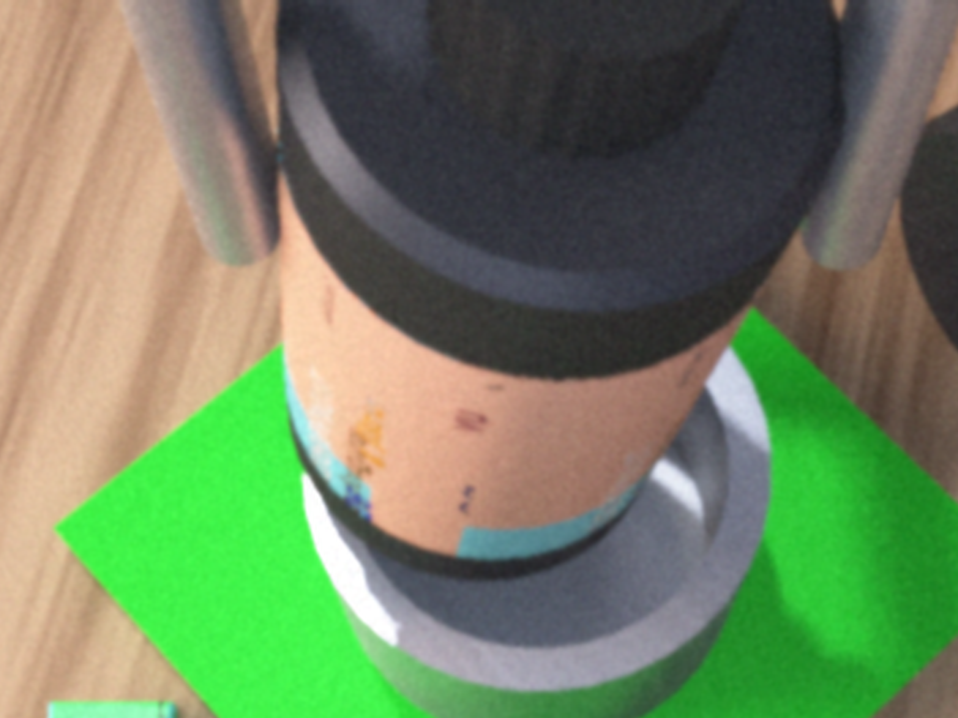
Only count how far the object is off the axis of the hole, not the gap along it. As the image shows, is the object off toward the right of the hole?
No

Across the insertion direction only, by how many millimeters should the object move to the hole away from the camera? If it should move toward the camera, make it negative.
-5.6 mm

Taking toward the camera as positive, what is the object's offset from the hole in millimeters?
-5.6 mm

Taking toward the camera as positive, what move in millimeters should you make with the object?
5.6 mm

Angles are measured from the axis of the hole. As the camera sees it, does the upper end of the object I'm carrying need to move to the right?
No

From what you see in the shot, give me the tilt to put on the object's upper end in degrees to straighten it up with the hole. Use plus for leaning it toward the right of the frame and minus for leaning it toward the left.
-8°
